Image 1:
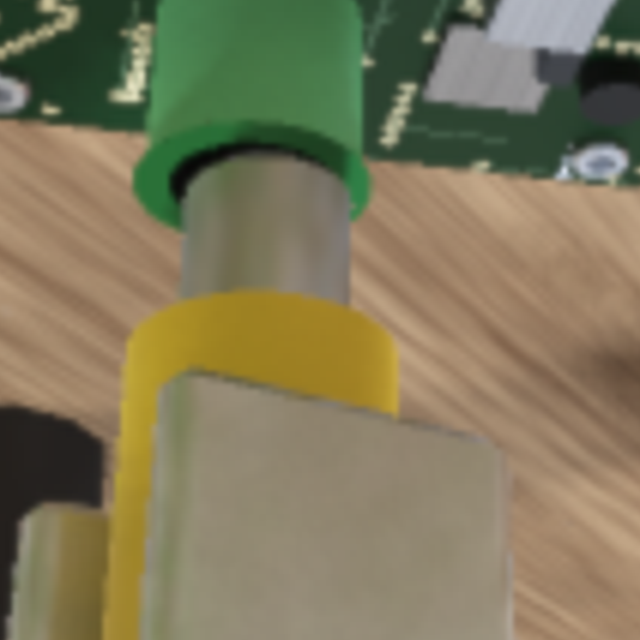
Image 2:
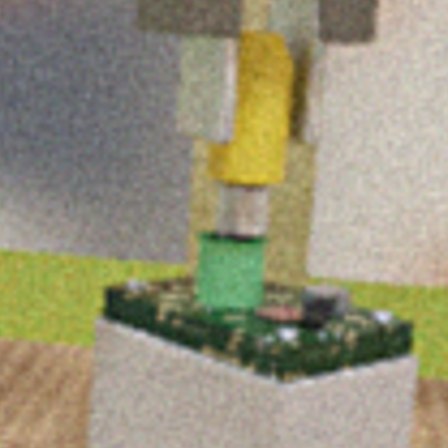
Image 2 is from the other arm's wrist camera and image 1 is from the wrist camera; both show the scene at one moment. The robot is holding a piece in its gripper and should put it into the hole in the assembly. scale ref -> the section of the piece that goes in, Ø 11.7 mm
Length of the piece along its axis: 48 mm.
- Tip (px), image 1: [269, 181]
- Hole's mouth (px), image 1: [252, 186]
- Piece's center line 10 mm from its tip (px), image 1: [264, 304]
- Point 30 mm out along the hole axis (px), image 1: [236, 590]
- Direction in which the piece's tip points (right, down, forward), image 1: [-0.01, -0.81, 0.58]
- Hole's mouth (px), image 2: [232, 237]
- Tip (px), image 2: [240, 237]
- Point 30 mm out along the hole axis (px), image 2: [242, 109]
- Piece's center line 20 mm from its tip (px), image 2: [246, 151]
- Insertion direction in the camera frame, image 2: [-0.07, 0.99, 0.10]
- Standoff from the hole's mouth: 0 mm
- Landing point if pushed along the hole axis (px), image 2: [240, 237]
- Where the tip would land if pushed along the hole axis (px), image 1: [269, 179]
